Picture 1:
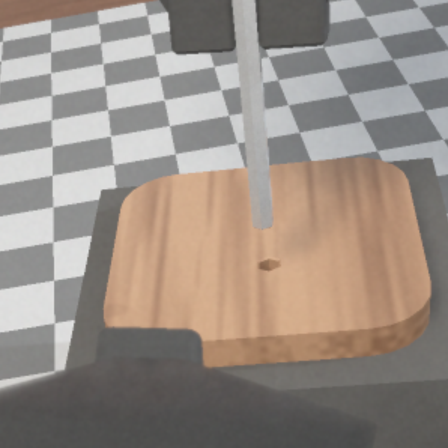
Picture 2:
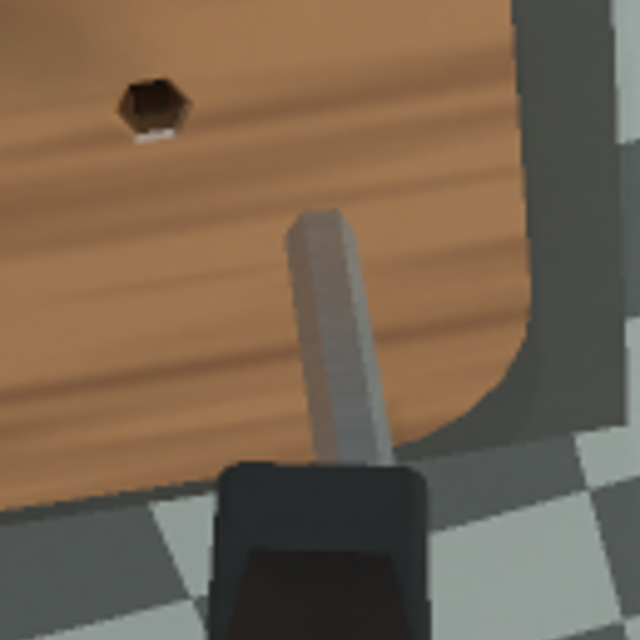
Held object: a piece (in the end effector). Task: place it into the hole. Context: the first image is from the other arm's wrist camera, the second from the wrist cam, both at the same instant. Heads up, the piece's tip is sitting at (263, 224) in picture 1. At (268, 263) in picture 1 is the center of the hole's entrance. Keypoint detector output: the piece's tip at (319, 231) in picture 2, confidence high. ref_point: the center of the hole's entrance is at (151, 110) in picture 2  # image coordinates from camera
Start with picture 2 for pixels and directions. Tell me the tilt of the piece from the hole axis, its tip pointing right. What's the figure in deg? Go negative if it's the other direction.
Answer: 2

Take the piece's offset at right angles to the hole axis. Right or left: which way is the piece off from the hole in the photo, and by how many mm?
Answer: Right, 6.8 mm

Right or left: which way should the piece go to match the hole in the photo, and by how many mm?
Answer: Left, 6.8 mm

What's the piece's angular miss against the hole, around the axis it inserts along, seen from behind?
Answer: 7 degrees clockwise
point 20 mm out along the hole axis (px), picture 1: (258, 144)
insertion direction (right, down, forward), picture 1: [0.15, 0.73, 0.67]
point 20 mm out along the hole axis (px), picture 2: (184, 383)
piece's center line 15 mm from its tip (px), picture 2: (354, 460)
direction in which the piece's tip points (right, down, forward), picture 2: [-0.11, -0.56, 0.82]
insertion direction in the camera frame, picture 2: [-0.13, -0.56, 0.82]
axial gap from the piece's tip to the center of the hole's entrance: 11.2 mm
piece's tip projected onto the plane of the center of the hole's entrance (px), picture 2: (290, 90)
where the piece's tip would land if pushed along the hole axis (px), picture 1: (268, 289)

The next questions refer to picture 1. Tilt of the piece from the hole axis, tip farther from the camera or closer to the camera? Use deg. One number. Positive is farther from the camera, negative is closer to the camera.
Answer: -2

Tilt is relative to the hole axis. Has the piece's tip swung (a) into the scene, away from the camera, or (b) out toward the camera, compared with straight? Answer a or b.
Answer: b
